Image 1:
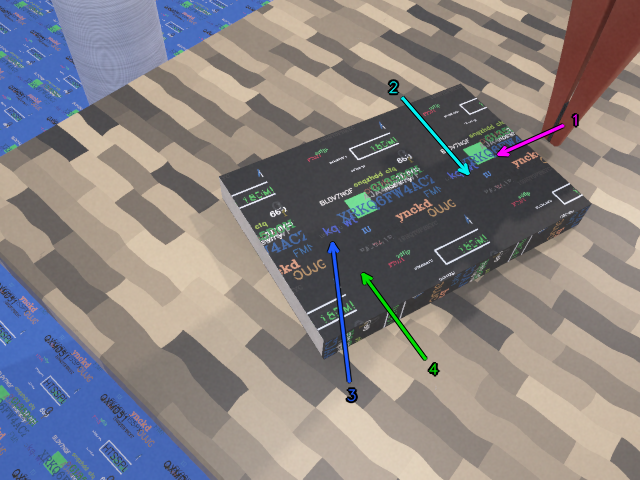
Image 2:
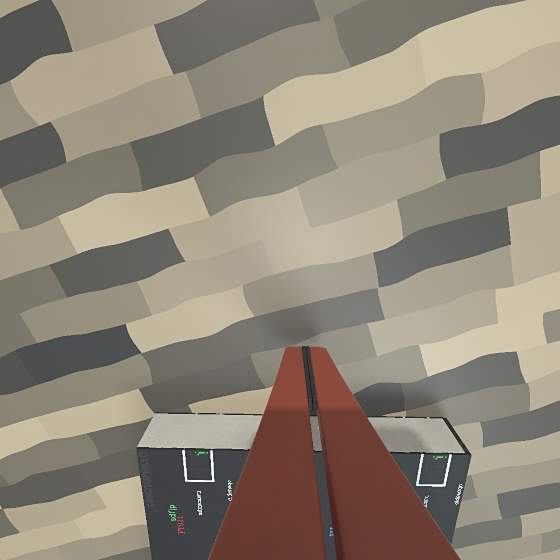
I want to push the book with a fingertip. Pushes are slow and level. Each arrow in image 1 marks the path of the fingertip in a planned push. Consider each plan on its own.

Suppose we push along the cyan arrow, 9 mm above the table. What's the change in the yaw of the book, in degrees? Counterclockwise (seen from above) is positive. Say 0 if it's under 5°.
-28

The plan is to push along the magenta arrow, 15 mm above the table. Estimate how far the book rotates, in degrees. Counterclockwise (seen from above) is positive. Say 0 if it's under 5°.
0
